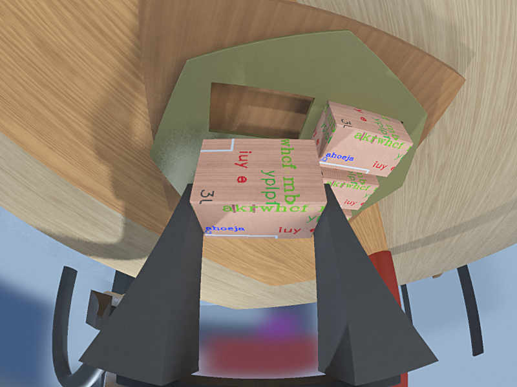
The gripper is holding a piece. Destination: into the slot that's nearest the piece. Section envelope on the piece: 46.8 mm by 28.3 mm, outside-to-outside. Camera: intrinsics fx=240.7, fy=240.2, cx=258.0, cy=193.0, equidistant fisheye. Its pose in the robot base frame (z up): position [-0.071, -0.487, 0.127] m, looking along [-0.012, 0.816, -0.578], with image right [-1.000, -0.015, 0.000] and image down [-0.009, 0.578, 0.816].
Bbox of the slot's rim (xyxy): [208, 82, 315, 142]

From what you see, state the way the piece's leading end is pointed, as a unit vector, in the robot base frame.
[-0.01, 0.00, -1.00]
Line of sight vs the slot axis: 35.8 deg
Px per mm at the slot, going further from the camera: 1.6
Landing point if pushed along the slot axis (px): (258, 129)
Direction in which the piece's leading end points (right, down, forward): [0.01, -0.81, 0.58]
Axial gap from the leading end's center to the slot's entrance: 22.9 mm
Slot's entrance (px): (258, 114)
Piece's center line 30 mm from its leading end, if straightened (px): (258, 218)

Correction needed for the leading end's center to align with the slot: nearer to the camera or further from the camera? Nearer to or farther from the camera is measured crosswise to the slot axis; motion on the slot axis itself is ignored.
Nearer

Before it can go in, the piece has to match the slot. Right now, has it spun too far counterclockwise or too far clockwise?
counterclockwise

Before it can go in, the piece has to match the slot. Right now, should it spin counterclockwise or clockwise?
clockwise
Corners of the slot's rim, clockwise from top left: (211, 82), (315, 97), (297, 142), (208, 131)
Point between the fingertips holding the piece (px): (258, 190)

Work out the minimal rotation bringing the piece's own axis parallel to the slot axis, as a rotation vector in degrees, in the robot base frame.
[0, 0, 0]

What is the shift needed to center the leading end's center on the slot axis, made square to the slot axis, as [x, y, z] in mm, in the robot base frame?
[0.1, -9.7, 0.0]
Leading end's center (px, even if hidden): (258, 160)
